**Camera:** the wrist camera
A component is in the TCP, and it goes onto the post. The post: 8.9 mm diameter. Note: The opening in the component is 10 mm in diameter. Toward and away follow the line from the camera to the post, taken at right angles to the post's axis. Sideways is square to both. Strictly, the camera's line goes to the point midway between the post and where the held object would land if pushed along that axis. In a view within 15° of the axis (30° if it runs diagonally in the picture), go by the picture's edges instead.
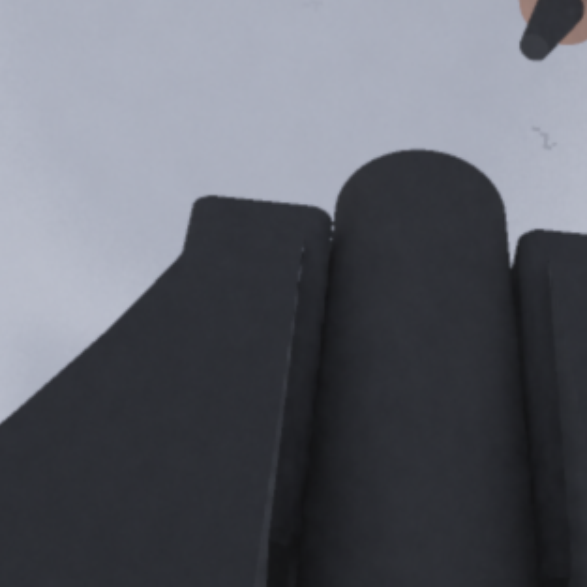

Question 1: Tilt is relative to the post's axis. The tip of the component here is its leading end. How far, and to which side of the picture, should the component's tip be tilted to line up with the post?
20° to the right
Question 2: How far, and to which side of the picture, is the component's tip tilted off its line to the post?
20° to the left
